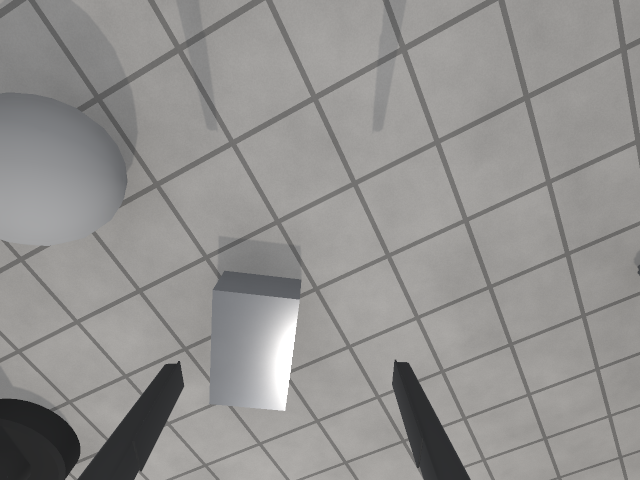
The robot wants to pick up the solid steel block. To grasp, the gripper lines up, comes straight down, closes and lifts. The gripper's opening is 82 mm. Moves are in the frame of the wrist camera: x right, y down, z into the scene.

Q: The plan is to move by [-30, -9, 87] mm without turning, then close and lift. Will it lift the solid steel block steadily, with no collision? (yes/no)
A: no

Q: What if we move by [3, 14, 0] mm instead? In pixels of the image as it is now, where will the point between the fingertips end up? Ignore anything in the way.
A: [295, 408]

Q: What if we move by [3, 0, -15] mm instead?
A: [291, 390]

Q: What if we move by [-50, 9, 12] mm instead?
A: [172, 383]

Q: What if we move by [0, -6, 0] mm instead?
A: [288, 356]

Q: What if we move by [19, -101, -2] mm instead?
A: [336, 111]

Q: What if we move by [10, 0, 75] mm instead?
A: [315, 323]

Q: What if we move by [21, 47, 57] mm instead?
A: [334, 414]

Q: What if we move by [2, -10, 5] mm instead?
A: [293, 342]
